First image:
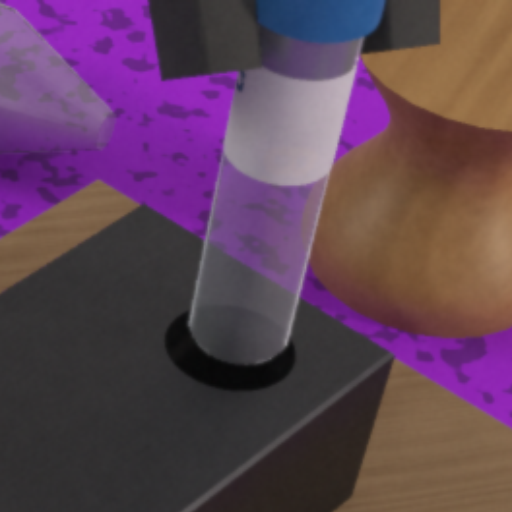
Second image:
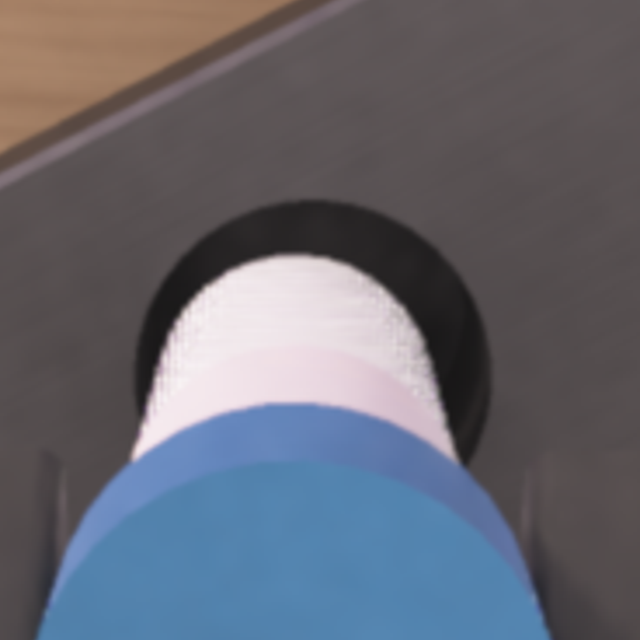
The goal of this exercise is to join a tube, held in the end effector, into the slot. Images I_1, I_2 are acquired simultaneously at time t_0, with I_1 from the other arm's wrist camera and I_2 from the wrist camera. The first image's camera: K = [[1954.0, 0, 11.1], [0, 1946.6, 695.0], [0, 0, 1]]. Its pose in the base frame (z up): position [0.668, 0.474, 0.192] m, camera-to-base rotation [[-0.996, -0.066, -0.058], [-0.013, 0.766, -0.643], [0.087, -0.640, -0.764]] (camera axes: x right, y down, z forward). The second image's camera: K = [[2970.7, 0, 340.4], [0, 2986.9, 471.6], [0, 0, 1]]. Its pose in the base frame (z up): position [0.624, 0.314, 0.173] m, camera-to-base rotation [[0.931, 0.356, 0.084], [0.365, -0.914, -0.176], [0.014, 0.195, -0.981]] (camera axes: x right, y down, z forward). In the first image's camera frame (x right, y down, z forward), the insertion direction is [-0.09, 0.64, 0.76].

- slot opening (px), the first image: [230, 347]
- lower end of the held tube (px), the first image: [237, 335]
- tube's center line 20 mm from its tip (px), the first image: [269, 193]
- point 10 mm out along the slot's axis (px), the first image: [245, 279]
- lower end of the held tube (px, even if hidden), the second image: [295, 390]
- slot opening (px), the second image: [313, 379]
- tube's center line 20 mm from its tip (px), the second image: [294, 483]
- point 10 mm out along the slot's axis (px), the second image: [314, 420]
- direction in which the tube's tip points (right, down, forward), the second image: [-0.01, -0.20, 0.98]
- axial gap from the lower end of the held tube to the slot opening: 1.5 mm
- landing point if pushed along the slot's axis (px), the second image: [295, 384]
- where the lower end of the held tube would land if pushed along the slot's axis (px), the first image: [235, 345]

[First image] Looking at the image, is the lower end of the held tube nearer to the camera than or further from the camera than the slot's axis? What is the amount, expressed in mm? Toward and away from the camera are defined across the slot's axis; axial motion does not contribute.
0.6 mm further

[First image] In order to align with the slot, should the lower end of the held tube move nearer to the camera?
yes
